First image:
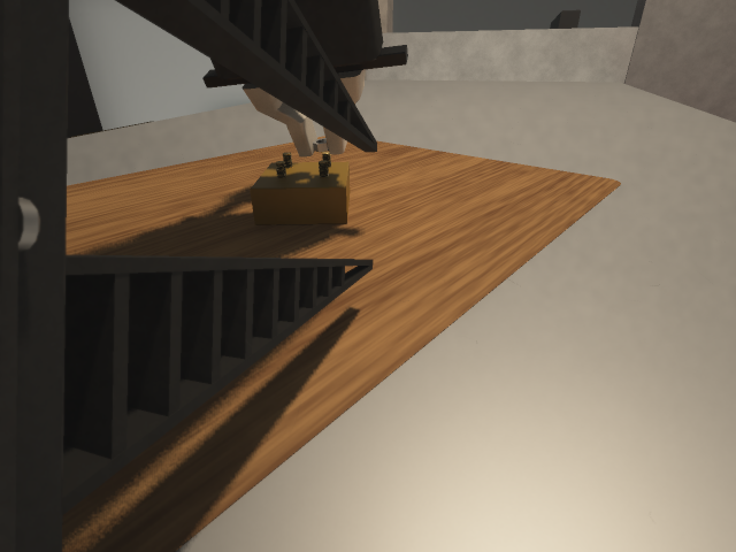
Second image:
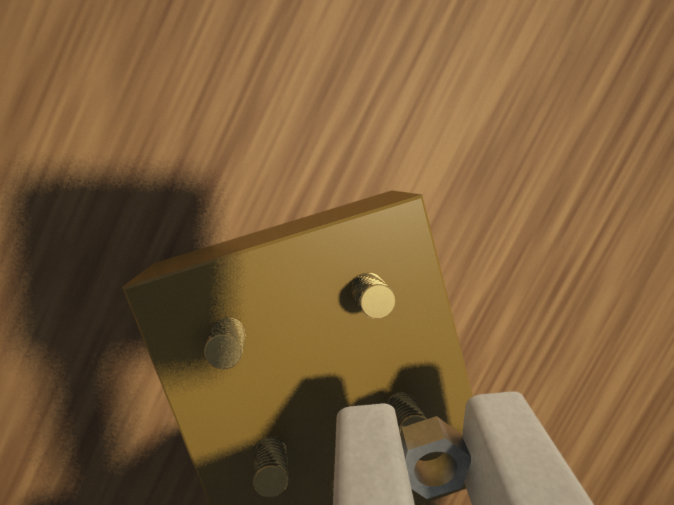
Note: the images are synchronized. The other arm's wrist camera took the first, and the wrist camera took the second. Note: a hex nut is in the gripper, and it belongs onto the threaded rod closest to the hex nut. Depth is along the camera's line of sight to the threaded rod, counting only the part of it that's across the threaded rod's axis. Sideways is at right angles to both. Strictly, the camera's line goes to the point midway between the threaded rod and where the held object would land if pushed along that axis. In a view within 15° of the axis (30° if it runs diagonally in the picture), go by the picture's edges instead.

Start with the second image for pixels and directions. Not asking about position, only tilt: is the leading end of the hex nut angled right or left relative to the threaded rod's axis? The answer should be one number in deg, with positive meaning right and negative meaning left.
8
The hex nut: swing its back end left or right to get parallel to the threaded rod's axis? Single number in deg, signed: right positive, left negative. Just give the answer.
8
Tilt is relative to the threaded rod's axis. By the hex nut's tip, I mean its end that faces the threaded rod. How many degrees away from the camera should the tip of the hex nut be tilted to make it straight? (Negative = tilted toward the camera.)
5°
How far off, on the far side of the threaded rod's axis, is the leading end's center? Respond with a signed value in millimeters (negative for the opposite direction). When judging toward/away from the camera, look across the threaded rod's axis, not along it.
-2
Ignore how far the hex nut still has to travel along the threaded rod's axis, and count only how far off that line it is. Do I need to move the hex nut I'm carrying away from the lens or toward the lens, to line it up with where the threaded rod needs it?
I need to move it away from the lens.
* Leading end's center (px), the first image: (323, 149)
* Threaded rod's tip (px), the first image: (323, 161)
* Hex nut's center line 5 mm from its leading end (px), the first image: (321, 141)
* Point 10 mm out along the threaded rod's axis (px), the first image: (322, 144)
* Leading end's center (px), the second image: (427, 444)
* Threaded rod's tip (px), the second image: (415, 431)
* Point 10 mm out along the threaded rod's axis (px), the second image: (435, 468)
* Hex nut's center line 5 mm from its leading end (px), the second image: (435, 468)
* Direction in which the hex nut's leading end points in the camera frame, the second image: [-0.05, -0.31, 0.95]
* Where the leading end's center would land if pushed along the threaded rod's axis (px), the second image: (414, 421)
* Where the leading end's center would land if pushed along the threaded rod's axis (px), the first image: (324, 160)
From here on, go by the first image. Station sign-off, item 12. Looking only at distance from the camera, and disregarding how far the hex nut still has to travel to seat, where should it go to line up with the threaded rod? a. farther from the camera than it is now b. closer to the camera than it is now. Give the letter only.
b
